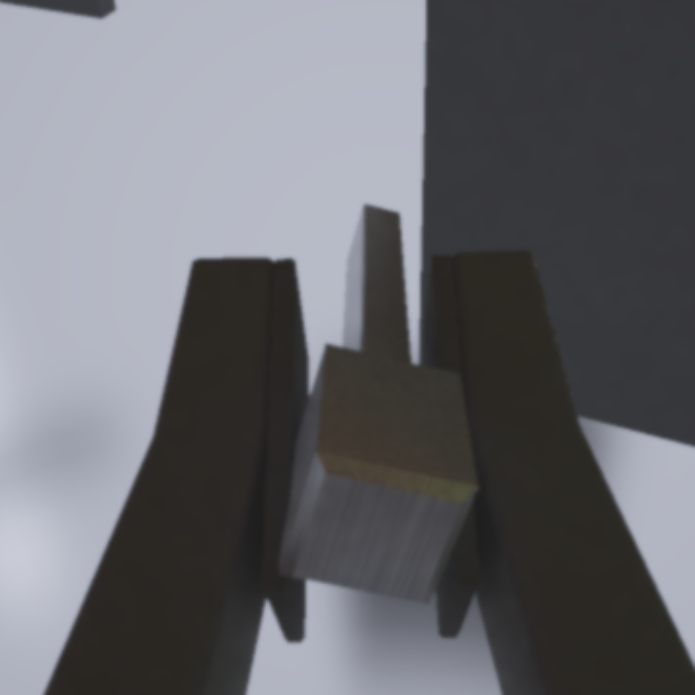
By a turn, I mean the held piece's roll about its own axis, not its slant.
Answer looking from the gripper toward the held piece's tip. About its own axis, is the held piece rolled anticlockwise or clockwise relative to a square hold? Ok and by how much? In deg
clockwise, 16°

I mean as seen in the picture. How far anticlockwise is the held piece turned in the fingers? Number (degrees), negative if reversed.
-16
